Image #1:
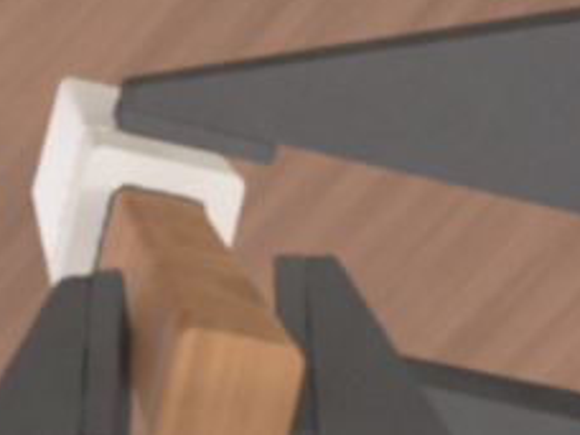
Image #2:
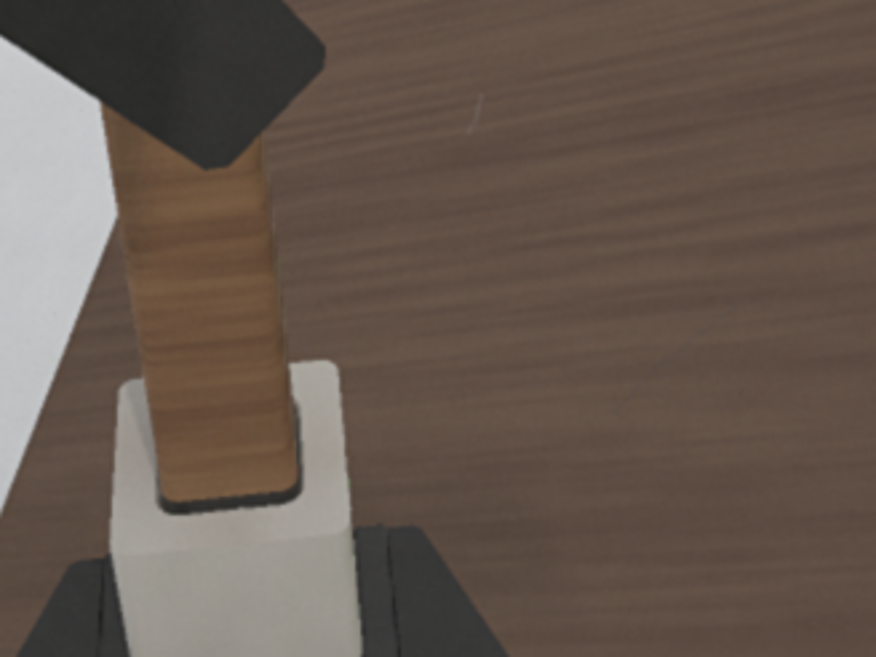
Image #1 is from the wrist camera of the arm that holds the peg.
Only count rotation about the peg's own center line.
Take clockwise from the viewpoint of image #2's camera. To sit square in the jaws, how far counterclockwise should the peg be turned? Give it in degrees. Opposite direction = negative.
18
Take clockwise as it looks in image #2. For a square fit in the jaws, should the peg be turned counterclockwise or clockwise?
Counterclockwise
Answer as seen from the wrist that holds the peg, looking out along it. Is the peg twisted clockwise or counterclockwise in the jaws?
Clockwise
